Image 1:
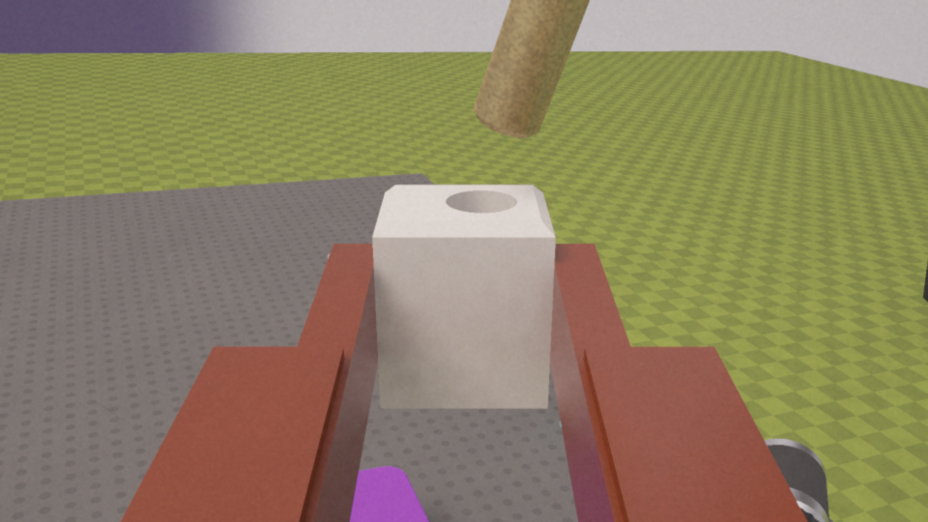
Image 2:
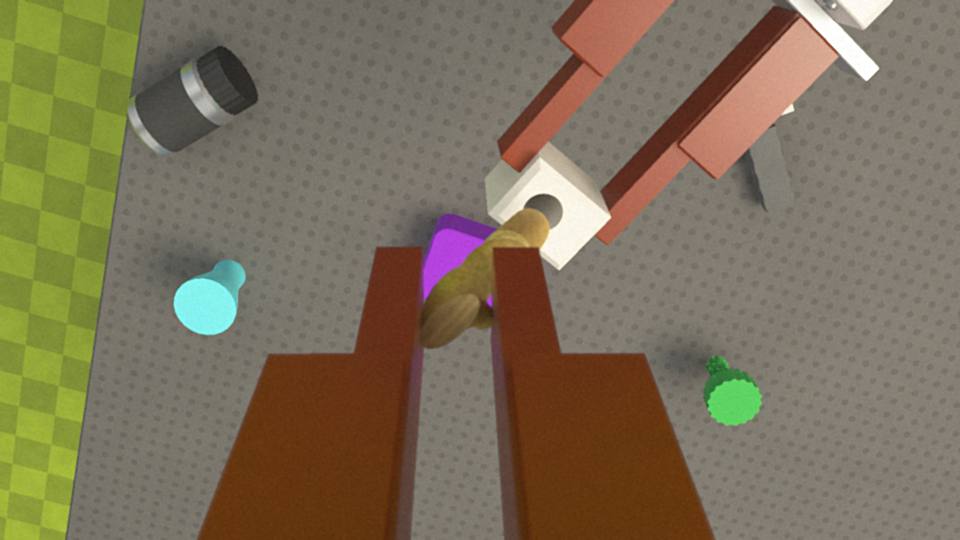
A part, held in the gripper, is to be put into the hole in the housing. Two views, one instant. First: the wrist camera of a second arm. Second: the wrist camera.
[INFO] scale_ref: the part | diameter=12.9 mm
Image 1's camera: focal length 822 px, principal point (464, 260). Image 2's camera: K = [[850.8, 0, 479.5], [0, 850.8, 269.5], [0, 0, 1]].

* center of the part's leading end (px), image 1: (504, 125)
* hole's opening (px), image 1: (481, 201)
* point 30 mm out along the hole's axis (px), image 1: (482, 37)
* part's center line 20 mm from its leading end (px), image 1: (542, 21)
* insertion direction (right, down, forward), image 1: [0.00, 0.92, 0.39]
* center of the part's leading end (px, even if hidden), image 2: (529, 228)
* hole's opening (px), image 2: (542, 212)
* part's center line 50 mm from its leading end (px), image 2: (509, 252)
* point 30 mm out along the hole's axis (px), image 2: (551, 250)
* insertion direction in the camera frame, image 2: [-0.02, -0.43, 0.90]
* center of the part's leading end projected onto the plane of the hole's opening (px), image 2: (526, 212)
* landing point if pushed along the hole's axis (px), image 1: (502, 195)
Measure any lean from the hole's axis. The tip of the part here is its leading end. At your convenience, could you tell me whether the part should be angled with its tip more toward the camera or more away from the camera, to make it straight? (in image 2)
Toward
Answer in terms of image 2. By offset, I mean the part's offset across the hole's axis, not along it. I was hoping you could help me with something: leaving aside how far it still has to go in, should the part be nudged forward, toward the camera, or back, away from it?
back
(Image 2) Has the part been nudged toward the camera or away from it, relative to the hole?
Toward it
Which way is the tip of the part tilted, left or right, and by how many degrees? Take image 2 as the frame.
Right, 7 degrees
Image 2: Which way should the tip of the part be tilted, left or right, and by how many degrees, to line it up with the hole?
Left, 7 degrees
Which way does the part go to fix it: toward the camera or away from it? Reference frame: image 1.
Toward the camera, 3.7 mm.
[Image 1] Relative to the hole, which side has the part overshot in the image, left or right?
Right
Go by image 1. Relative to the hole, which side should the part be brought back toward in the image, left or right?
Left
